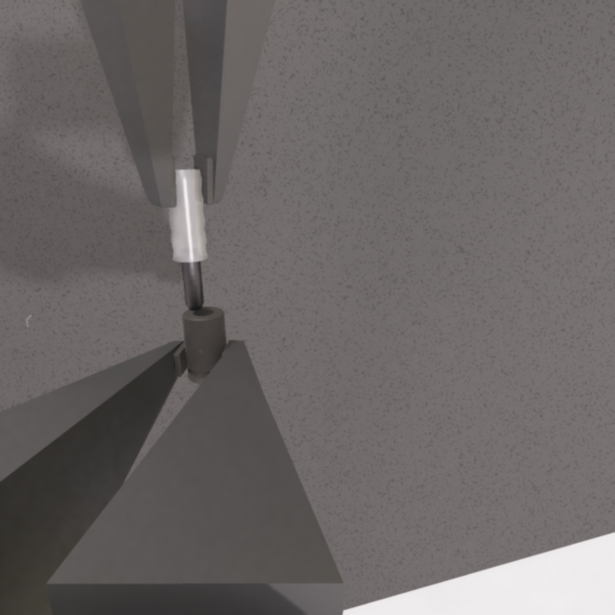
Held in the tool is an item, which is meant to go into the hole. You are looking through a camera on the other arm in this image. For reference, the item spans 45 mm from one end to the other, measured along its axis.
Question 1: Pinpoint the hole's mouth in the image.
[203, 312]

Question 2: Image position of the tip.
[195, 309]

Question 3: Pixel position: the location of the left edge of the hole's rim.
[192, 313]

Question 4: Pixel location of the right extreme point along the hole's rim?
[213, 311]

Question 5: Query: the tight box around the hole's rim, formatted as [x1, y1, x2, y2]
[192, 309, 213, 316]

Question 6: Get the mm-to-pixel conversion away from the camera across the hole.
1.0

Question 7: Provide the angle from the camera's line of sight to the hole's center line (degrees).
72°

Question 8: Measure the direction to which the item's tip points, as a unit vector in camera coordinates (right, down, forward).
[0.01, 0.95, 0.32]

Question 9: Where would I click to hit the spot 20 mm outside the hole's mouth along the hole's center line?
[198, 252]

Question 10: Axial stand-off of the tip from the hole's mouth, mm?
0 mm

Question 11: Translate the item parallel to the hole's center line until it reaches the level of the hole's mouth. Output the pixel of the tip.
[195, 309]

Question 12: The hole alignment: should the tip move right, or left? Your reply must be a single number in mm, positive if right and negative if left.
2

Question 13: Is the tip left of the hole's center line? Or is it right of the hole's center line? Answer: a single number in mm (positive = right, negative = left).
-2

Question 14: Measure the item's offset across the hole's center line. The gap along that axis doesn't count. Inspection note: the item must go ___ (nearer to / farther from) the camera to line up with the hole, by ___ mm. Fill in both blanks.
Nearer to, 4 mm
